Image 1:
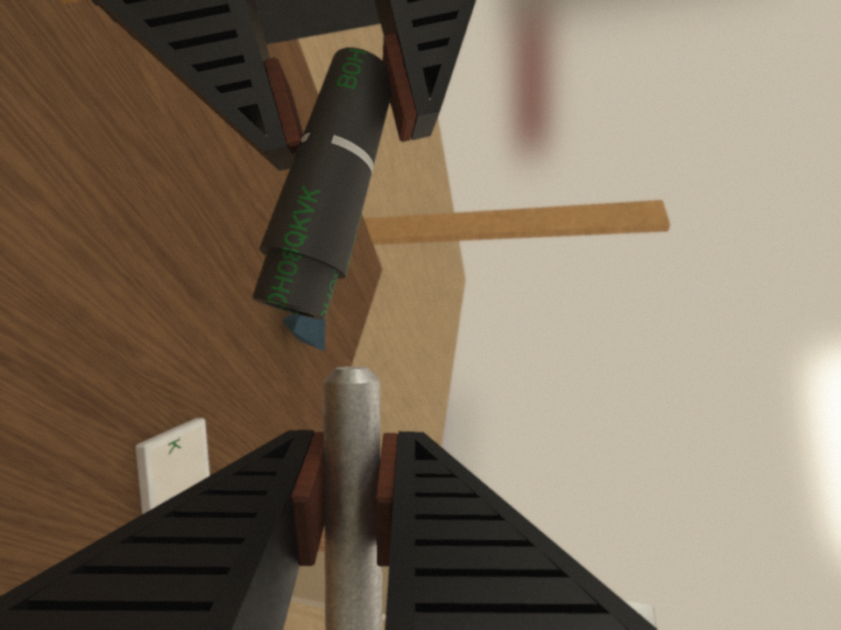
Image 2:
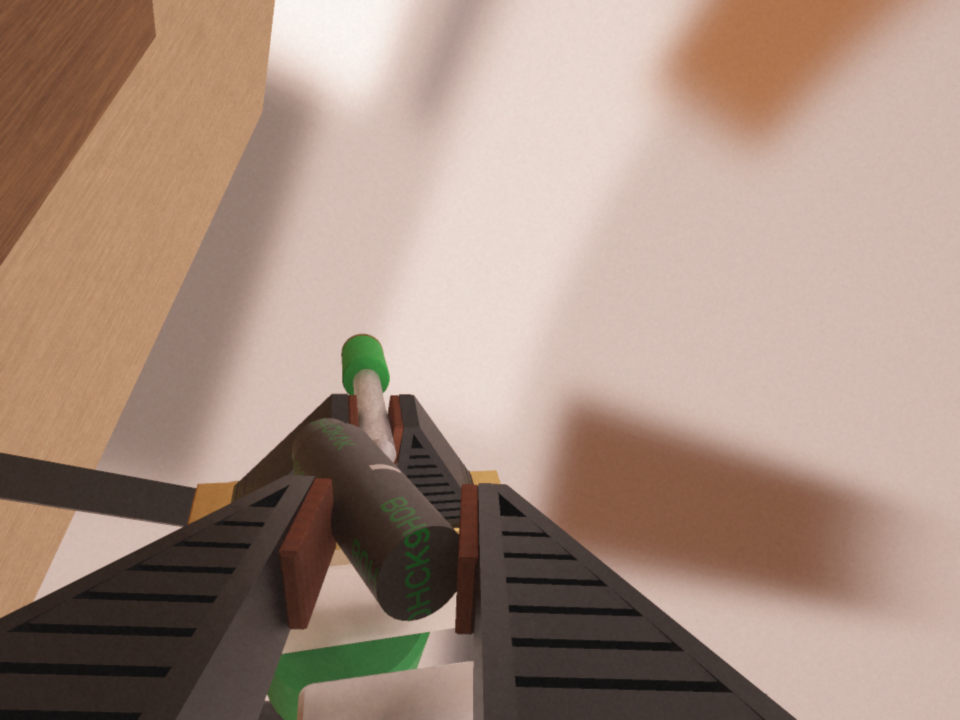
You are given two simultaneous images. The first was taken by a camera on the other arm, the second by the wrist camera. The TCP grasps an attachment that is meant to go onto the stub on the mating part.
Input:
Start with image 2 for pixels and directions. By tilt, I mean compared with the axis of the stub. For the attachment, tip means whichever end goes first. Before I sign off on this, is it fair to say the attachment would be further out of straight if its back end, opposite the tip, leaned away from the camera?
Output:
No
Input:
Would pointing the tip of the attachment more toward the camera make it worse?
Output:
No
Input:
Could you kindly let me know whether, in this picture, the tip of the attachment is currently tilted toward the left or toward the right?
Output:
The tip is tilted toward the left.
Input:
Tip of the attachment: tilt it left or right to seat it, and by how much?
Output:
Right by 16.2°
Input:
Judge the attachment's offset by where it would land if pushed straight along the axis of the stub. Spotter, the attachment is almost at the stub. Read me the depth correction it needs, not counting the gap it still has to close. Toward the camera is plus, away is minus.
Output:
-9 mm
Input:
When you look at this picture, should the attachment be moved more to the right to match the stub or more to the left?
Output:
right
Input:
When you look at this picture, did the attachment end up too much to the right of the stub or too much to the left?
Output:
left
